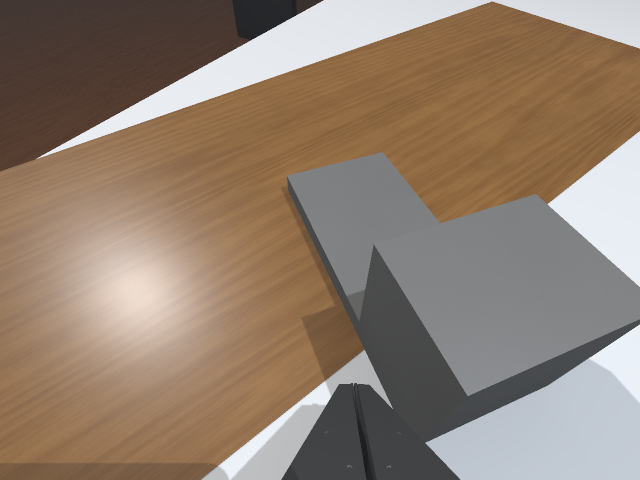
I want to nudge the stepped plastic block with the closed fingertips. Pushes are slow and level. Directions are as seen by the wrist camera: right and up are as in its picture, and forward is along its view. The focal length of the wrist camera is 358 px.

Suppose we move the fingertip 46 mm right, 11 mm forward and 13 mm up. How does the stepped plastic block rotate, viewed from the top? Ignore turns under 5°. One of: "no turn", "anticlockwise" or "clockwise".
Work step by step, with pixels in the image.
The push goes from (353, 396) to (490, 344).
In the image, it goes mostly right.
The center of mass is at (435, 288). Projected to the push's height, it's at (438, 283).
The push's line passes below the center of mass.
Pushing right, below the center of mass, turns it counterclockwise.
Answer: anticlockwise
